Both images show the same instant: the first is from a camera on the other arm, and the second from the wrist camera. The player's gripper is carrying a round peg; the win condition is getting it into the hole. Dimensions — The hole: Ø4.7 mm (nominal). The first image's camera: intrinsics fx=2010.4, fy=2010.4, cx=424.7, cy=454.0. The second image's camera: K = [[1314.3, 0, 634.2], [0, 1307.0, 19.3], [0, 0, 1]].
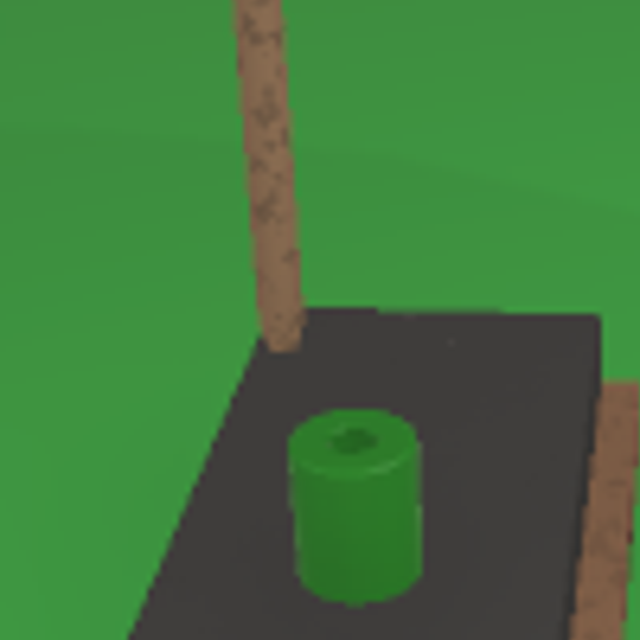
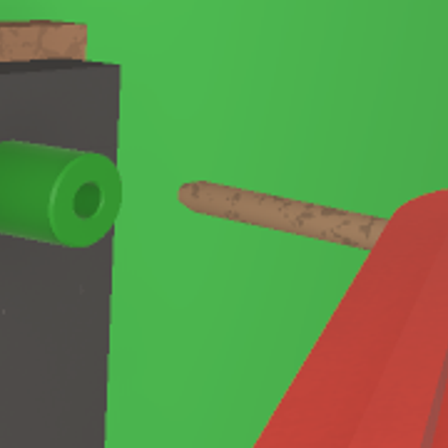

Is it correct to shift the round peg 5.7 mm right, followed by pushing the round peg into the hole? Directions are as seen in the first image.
No. Tilt the round peg's back end 2° toward the camera, pivoting on its leading end. Then make that move, and slide it straight in.
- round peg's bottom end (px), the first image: [283, 346]
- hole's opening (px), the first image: [352, 439]
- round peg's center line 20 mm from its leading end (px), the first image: [267, 137]
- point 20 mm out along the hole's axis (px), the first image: [338, 245]
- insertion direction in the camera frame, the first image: [0.04, 0.85, 0.52]
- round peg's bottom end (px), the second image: [184, 193]
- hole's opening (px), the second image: [89, 200]
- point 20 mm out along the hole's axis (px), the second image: [213, 222]
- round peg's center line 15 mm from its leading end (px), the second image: [278, 213]
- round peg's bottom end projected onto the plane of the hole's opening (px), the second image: [121, 182]
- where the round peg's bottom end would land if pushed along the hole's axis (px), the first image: [291, 445]
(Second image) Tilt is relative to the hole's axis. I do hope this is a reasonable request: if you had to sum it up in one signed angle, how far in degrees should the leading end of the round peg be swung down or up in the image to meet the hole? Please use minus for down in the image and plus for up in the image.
-2°
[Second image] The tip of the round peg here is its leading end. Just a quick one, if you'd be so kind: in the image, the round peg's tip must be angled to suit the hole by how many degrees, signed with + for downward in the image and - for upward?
+2°
